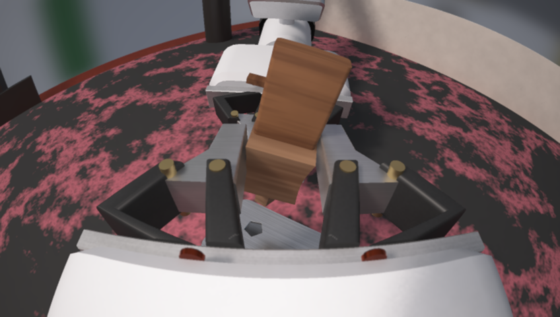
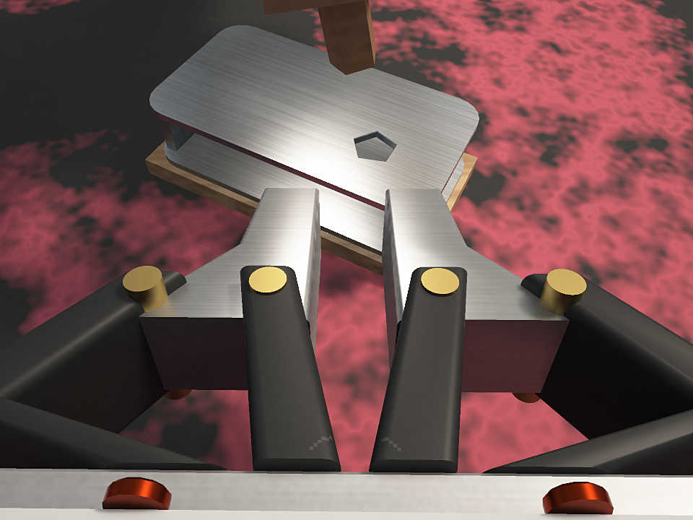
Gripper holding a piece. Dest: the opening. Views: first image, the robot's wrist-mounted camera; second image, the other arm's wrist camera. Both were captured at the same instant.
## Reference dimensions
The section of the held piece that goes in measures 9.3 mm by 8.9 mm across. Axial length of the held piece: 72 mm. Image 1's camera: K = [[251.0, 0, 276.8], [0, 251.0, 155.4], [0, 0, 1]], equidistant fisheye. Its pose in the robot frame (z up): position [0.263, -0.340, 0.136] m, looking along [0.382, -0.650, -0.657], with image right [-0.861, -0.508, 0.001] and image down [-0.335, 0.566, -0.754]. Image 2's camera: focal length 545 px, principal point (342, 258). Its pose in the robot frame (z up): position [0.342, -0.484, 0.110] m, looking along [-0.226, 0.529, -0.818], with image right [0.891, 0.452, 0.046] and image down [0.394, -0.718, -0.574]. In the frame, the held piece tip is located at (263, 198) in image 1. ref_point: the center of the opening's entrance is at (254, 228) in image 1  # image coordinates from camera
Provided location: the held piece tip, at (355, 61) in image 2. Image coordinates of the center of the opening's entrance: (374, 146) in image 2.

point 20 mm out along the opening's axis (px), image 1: (251, 205)
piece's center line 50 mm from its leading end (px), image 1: (293, 112)
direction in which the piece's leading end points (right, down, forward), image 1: [-0.22, 0.66, 0.71]
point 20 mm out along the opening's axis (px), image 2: (383, 72)
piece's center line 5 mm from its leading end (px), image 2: (350, 36)
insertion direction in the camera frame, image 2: [-0.05, 0.57, 0.82]
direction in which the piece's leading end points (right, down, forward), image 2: [0.18, 0.63, 0.75]
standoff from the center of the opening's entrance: 23.6 mm
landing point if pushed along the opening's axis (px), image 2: (348, 151)
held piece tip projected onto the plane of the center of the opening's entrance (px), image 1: (265, 226)
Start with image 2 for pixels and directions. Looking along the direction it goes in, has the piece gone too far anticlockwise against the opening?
Yes
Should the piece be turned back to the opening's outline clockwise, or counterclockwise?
clockwise
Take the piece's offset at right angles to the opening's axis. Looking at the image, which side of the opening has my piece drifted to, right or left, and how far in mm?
Left, 5.8 mm
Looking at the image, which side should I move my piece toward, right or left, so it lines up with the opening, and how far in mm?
Right, 5.8 mm
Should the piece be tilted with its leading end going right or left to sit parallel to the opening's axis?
left
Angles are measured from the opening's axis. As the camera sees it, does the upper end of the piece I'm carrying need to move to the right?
Yes
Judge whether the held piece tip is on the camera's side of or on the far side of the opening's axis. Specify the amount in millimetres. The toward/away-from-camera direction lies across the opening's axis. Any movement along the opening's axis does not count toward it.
camera's side, 2.5 mm
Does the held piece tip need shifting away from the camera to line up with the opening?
yes
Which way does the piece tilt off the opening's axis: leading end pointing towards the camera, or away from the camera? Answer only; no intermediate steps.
towards
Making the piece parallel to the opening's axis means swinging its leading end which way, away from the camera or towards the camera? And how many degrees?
away, 4°
